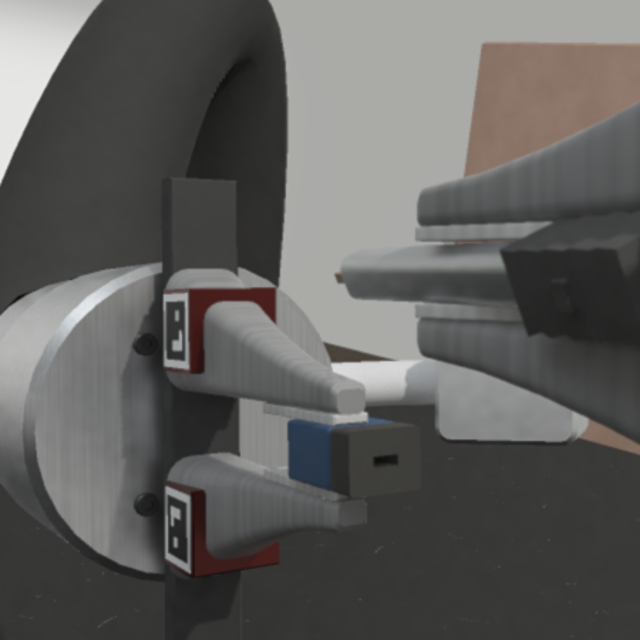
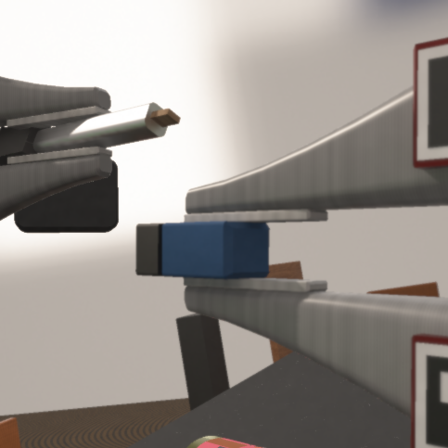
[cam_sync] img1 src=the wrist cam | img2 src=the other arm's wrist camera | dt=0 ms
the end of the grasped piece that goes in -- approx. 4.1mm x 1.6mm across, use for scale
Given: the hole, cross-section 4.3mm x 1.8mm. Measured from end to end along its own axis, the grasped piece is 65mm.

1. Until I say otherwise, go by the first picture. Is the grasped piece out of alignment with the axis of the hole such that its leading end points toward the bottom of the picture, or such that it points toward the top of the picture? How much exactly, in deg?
Up, 1.9 deg
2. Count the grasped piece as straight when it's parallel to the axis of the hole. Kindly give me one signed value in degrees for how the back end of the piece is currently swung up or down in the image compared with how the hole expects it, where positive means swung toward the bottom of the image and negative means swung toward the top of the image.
+1.9°
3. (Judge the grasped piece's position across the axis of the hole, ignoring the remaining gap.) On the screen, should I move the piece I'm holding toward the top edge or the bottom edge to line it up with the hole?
bottom
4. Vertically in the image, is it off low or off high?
High
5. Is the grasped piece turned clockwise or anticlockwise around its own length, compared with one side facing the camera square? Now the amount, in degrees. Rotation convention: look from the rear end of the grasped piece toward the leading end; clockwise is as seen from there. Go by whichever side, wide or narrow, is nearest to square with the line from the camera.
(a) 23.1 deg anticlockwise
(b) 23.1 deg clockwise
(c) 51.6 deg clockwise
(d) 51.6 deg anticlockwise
a
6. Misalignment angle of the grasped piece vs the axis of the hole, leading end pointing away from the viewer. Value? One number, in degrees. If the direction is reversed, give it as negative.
-1.5
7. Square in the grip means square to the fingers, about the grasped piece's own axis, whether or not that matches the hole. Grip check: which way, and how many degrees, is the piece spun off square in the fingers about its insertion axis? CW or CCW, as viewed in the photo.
CCW 23.0°
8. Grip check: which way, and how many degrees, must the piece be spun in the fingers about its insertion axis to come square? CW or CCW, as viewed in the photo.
CW 23.0°
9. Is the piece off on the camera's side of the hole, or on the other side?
the camera's side
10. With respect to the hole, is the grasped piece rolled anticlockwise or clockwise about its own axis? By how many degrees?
Anticlockwise, 23.0 deg
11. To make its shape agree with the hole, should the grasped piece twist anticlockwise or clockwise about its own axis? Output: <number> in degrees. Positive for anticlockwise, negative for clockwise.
-23.0
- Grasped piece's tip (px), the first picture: (346, 273)
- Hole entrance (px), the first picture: (385, 461)
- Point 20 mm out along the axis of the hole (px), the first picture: (455, 477)
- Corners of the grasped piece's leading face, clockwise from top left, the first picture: (333, 273), (356, 262), (359, 272), (337, 283)
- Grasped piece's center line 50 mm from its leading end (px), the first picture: (566, 274)
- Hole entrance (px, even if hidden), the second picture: (159, 249)
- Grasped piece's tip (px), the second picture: (174, 115)
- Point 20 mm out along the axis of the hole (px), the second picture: (97, 249)
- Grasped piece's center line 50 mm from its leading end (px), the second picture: (39, 146)
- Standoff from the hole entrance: 5 mm
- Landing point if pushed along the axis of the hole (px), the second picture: (191, 112)
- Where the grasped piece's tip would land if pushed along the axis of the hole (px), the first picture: (330, 274)
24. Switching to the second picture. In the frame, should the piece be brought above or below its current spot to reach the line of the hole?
Below
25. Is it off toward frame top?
Yes
